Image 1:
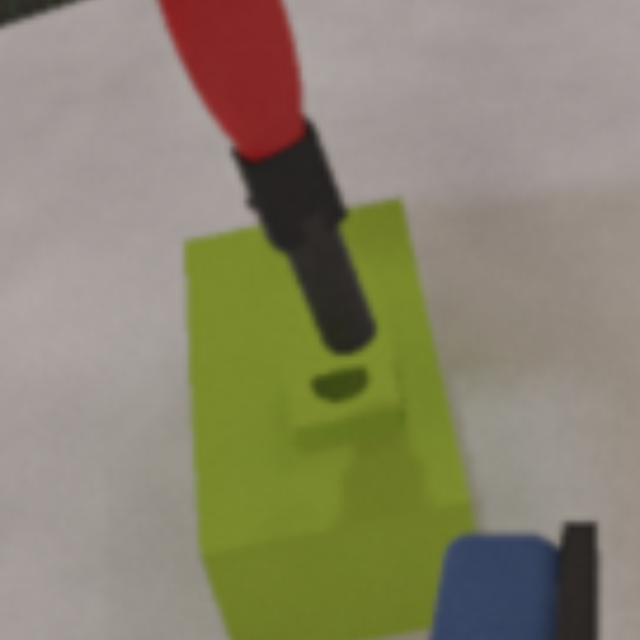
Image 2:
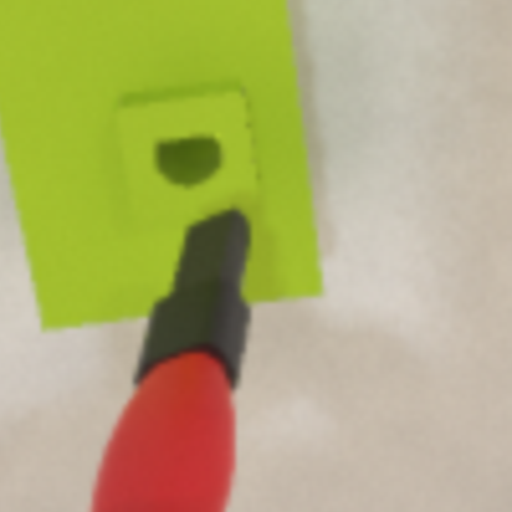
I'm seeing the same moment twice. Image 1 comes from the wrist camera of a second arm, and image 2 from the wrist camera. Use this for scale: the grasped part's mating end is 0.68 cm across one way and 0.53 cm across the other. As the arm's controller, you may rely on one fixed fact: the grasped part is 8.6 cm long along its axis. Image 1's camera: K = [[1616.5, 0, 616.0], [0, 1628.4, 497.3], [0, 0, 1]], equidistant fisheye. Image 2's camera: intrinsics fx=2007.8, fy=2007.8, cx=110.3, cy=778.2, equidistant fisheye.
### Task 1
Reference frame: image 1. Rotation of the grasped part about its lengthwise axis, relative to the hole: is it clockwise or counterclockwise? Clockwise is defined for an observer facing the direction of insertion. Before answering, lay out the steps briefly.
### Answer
Across its tip, its midline runs from (326, 350) to (375, 322)
Matched to the hole, that would run from (323, 345) to (377, 328)
So it's rolled about 20° counterclockwise
Final answer: Counterclockwise
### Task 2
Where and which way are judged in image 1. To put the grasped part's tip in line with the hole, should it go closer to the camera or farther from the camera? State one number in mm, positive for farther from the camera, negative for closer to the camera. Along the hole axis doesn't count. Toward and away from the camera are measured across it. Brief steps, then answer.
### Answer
Image 1: tip at (350, 336), hole at (340, 381)
Image 2: tip at (219, 230), hole at (188, 157)
Let g be the gap along the axis, d the offset away from image 1's camera, and s the offset to the right in image 1
s ≈ 2.3 mm
In image 1 it looks 4.8 mm out along the axis: 0.76 g + 0.65 d = 4.8
In image 2 it looks 7.8 mm out along the axis: 0.43 g - 0.9 d - 0.12 s = 7.8
Solving: g = 9.9 mm, d = -4.2 mm
Final answer: 4.2
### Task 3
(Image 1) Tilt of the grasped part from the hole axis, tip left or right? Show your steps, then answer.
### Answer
Tip at (350, 336)
30 mm back along its center line: (270, 131)
If it were straight, that would be at (308, 121)
The difference has a component of 39.5 px left
At about 9.43 px/mm, that's 39.5 / 9.43 = 4.2 mm
Its rear end leans asin(4.2 / 30) = 8° that way, so its tip points right
Final answer: Right
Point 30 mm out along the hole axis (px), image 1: (298, 181)
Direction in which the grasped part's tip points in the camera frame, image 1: [0.18, 0.65, 0.73]
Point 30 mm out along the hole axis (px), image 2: (195, 292)
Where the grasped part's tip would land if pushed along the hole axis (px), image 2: (216, 188)
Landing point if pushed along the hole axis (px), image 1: (363, 399)
